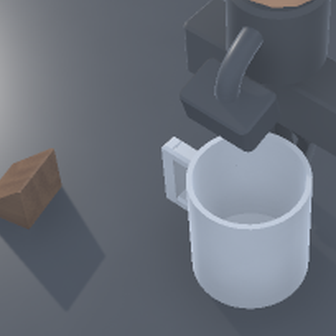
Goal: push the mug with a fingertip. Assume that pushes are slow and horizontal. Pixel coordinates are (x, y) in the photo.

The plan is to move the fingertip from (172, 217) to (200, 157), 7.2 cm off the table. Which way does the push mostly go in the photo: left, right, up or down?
up

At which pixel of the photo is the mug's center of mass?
(242, 221)

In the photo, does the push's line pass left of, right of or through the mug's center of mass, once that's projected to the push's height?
Left of it

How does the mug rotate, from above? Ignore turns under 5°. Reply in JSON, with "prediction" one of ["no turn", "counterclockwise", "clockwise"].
{"prediction": "clockwise"}
